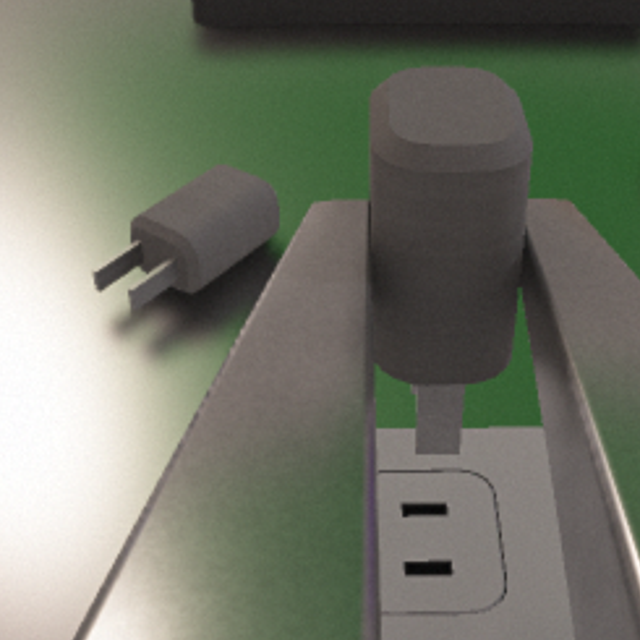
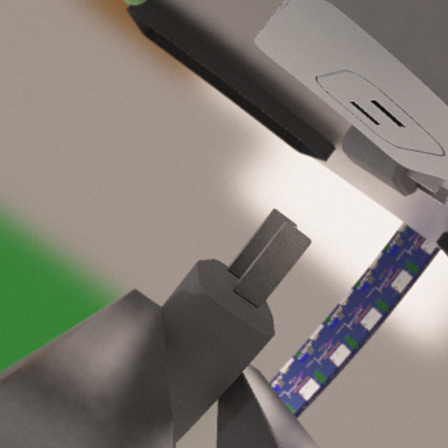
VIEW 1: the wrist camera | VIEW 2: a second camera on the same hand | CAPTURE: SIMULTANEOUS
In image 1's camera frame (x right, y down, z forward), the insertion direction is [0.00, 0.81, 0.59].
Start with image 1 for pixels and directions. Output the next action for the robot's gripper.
It's lined up and straight, so guide it straight in.

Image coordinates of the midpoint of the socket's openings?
[426, 538]

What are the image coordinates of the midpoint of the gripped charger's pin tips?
[434, 421]

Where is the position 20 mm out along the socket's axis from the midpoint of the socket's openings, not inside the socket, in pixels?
[432, 456]

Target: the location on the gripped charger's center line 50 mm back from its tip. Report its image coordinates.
[448, 120]

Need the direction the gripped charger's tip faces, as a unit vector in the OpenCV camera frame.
[0.01, 0.81, 0.59]

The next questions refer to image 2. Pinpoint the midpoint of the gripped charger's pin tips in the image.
[292, 223]

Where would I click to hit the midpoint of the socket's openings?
[375, 113]

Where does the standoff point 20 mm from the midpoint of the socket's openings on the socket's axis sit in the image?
[316, 193]

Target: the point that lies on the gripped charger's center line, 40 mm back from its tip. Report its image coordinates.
[172, 370]

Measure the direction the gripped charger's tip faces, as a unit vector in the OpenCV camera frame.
[0.60, -0.80, -0.09]

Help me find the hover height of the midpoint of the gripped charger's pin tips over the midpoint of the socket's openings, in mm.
27.5 mm

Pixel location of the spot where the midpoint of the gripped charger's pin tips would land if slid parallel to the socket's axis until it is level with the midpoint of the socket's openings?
[375, 113]

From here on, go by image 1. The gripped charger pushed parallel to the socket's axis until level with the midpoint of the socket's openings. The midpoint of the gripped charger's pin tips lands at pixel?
[426, 537]
